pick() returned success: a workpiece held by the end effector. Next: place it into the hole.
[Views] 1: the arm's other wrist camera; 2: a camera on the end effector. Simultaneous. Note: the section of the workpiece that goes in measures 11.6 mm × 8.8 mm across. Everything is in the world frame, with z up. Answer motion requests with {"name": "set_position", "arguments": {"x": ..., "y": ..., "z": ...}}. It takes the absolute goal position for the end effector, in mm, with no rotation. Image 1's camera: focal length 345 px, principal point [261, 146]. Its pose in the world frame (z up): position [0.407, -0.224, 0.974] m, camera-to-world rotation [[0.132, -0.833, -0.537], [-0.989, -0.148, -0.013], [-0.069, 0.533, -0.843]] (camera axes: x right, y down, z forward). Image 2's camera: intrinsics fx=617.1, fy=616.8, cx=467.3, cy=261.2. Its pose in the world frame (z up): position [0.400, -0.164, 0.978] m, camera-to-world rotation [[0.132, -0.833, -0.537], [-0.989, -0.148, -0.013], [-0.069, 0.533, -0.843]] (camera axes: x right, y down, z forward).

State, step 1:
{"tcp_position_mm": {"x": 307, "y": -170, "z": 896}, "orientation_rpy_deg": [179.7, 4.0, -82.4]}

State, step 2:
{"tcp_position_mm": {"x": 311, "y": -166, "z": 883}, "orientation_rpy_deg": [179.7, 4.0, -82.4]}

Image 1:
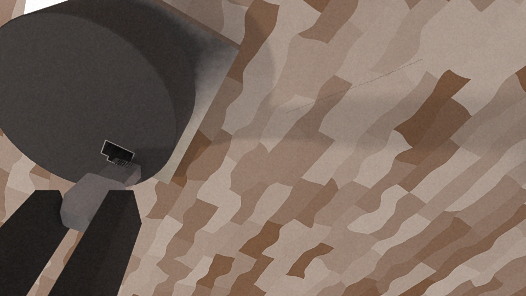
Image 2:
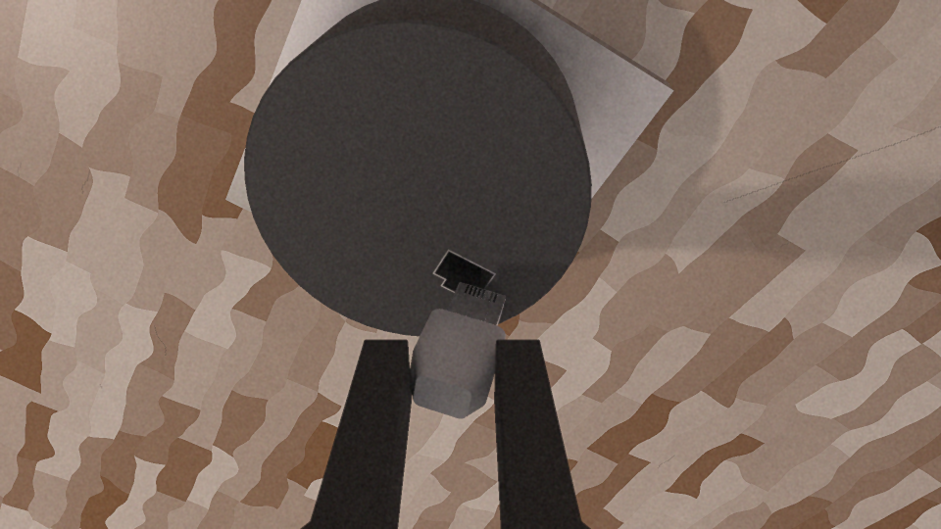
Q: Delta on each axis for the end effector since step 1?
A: {"x": 4, "y": 4, "z": -13}
